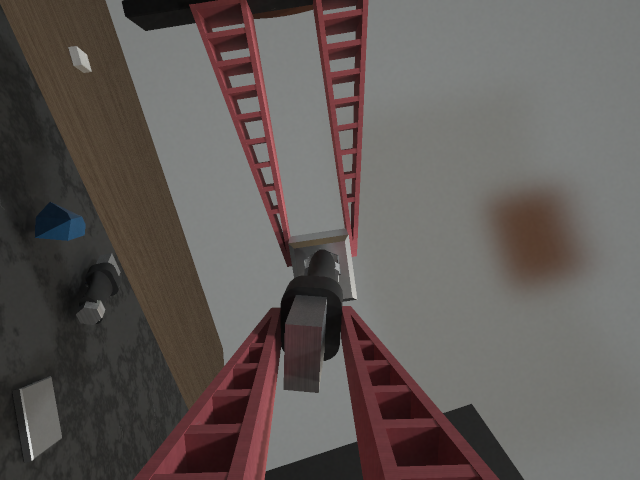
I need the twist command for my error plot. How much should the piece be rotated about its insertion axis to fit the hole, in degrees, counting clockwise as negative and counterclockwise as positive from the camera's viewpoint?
11°
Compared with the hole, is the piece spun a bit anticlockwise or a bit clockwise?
clockwise
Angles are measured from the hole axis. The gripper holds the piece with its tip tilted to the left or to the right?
The tip is tilted to the right.
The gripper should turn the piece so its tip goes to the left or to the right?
So the tip goes to the left.
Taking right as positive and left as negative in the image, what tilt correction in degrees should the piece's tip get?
-7°
